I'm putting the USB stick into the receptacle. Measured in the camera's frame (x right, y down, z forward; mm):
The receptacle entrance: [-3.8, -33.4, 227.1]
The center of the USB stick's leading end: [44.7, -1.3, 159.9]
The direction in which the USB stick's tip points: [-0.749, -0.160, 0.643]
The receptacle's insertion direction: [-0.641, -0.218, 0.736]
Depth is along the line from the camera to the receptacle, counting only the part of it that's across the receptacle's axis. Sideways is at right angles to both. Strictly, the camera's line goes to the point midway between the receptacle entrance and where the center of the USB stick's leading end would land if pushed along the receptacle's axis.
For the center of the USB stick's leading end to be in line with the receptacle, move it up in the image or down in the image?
Up
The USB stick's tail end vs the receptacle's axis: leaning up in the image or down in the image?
Up
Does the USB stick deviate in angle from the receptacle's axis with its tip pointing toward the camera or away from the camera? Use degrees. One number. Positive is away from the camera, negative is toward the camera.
-8
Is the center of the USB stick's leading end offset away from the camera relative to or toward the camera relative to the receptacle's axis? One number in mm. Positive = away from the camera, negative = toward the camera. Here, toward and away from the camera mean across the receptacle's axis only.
-6.4
